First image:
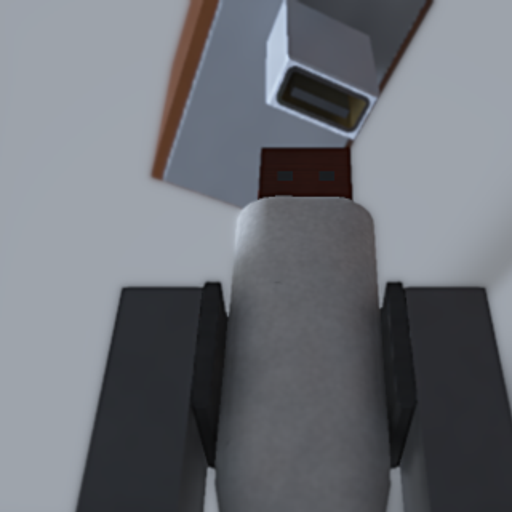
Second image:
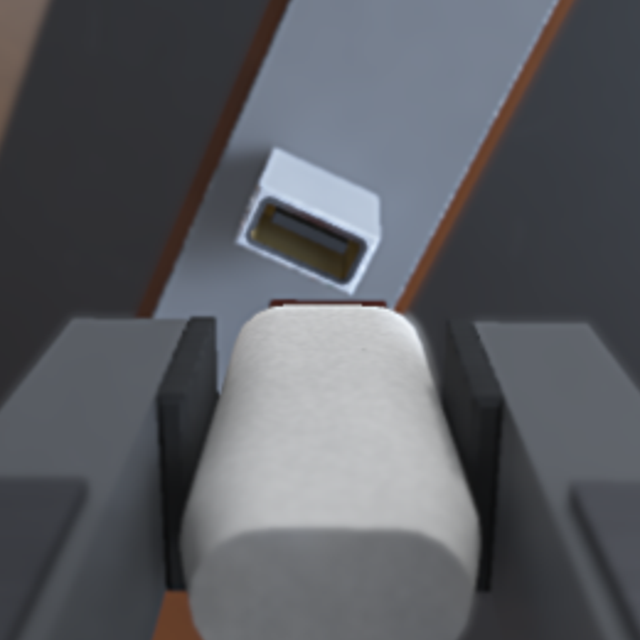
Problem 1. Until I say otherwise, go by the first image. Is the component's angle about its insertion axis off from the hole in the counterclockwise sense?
Yes.

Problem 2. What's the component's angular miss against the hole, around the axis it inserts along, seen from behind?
25 degrees counterclockwise

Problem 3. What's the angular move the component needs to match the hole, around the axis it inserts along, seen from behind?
25 degrees clockwise

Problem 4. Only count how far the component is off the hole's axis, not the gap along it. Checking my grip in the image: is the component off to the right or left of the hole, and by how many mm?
Left, 3.1 mm

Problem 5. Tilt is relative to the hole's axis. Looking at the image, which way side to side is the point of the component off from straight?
Right

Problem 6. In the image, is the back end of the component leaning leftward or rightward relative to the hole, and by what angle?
Leftward, 3°

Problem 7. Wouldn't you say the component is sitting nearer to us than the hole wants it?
Yes

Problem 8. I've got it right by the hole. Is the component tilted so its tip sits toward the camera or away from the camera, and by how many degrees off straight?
Tip toward the camera, 6°
